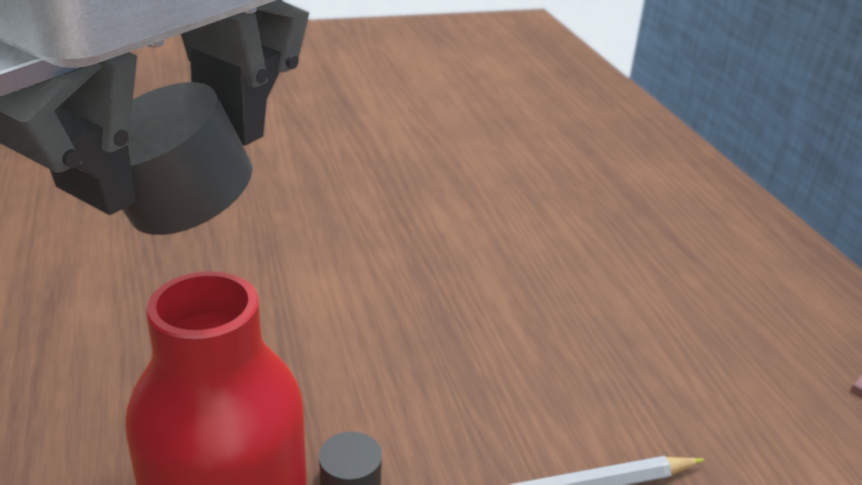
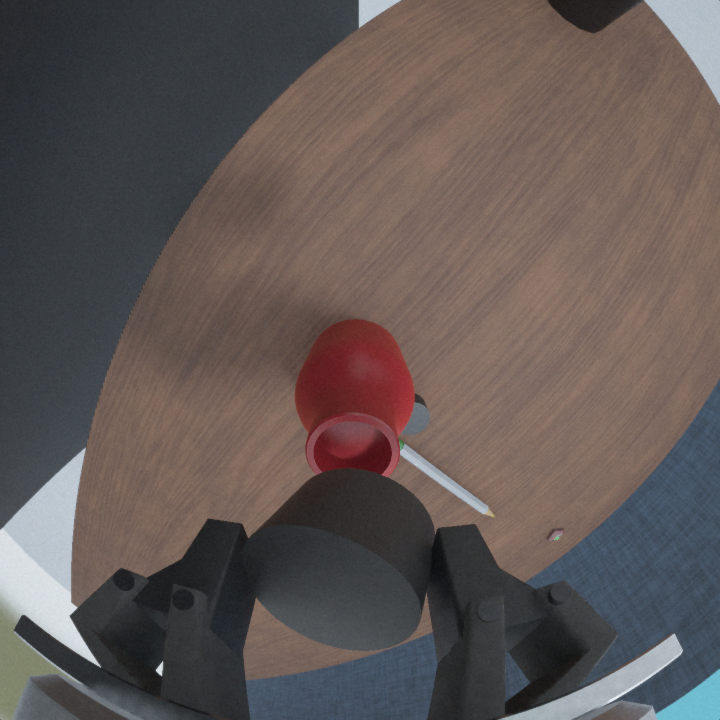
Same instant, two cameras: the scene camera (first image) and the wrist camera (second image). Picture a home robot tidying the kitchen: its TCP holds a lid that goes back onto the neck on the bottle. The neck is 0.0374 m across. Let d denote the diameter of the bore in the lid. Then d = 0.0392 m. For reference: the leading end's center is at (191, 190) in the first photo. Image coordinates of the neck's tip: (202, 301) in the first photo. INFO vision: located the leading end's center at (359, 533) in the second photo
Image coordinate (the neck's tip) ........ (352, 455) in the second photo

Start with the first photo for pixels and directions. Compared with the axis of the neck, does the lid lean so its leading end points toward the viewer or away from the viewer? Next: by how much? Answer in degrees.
away, 3 degrees
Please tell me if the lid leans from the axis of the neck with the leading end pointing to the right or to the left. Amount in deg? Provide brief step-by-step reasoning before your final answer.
Leading end at (191, 190)
20 mm back along its center line: (161, 140)
If it were straight, that would be at (184, 133)
The difference has a component of 23.8 px to the left
At about 3.43 px/mm, that's 23.8 / 3.43 = 6.9 mm
Its rear end leans asin(6.9 / 20) = 20° that way, so its leading end points to the right
Answer: right, 20 degrees
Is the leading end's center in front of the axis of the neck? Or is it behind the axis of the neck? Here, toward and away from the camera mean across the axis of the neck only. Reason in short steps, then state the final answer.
The first photo: leading end at (191, 190), neck at (202, 301)
The second photo: leading end at (359, 533), neck at (352, 455)
Let g be the gap along the axis, d the offset away from the first photo's camera, and s the offset to the right in the first photo
s ≈ 0.6 mm
In the first photo it looks 35.6 mm out along the axis: 0.8 g + 0.6 d = 35.6
In the second photo it looks 22.5 mm out along the axis: 0.59 g - 0.63 d + 0.5 s = 22.5
Solving: g = 41.7 mm, d = 3.8 mm
Answer: behind
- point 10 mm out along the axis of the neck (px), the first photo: (199, 277)
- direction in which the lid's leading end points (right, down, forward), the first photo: [0.27, 0.71, 0.64]
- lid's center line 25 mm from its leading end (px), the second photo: (325, 595)
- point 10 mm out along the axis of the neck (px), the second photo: (351, 470)
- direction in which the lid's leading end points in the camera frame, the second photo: [0.30, -0.12, 0.95]
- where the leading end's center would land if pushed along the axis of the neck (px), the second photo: (359, 450)
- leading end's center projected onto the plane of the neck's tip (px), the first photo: (203, 295)
